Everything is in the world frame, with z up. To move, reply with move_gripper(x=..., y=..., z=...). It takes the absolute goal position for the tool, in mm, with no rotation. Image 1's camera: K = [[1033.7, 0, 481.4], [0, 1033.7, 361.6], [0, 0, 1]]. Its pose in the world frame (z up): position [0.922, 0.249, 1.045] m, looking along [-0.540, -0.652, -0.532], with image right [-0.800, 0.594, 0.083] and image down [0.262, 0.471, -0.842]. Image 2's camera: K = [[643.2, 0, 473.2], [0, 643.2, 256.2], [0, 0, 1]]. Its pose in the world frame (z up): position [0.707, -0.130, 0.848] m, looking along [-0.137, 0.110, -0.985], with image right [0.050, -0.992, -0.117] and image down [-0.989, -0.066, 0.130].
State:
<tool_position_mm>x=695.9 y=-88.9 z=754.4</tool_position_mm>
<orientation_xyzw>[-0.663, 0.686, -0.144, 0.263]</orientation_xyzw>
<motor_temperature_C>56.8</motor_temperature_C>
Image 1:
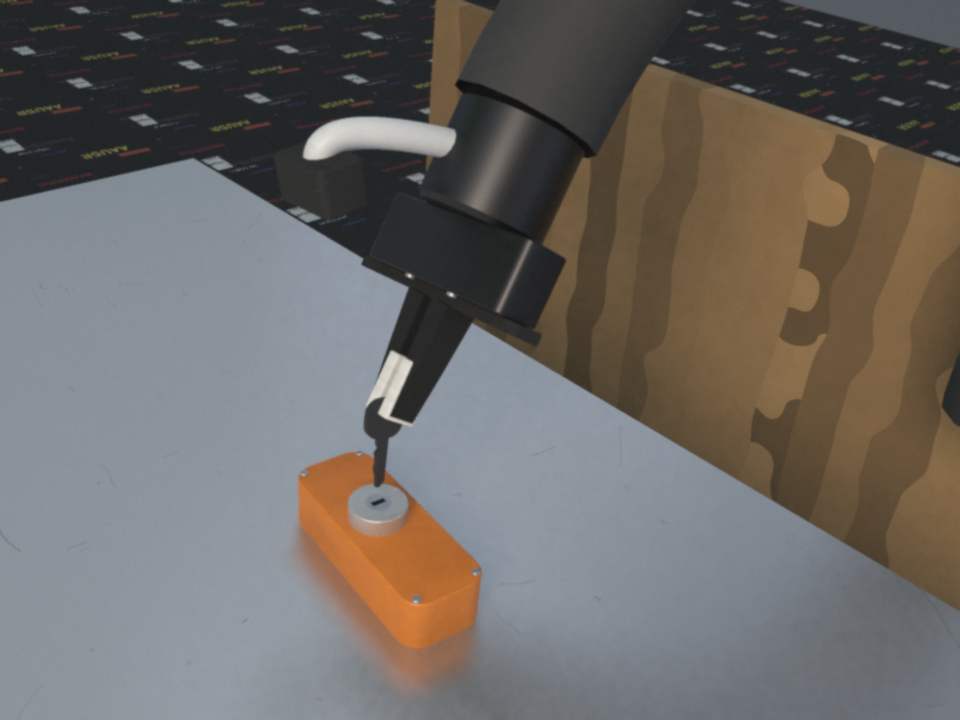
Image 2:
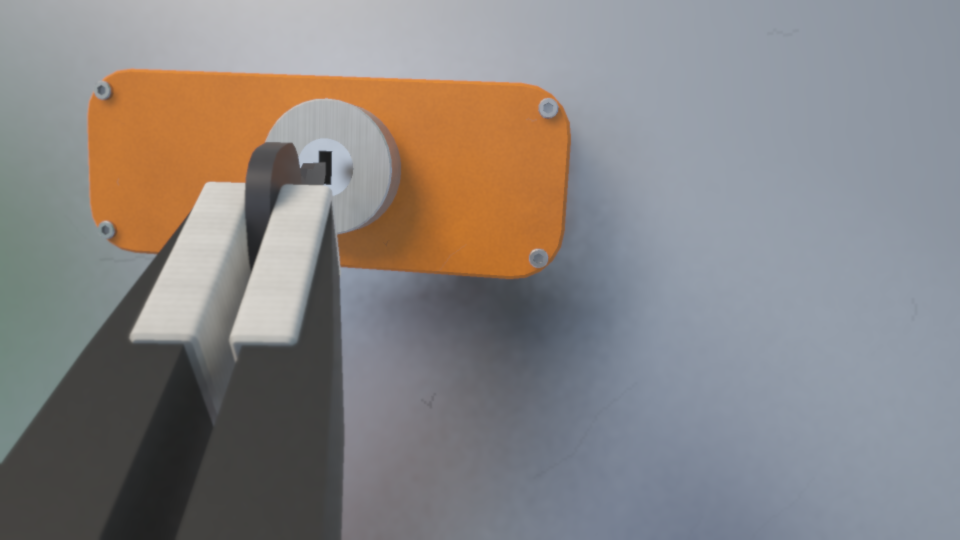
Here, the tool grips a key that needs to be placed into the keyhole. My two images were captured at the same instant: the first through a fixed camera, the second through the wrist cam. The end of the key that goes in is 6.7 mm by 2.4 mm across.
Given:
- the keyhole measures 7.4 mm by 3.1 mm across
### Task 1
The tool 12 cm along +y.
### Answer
move_gripper(x=695.9, y=31.1, z=754.4)
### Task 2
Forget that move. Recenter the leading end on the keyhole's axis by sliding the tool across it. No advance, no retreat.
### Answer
move_gripper(x=695.8, y=-87.0, z=754.4)
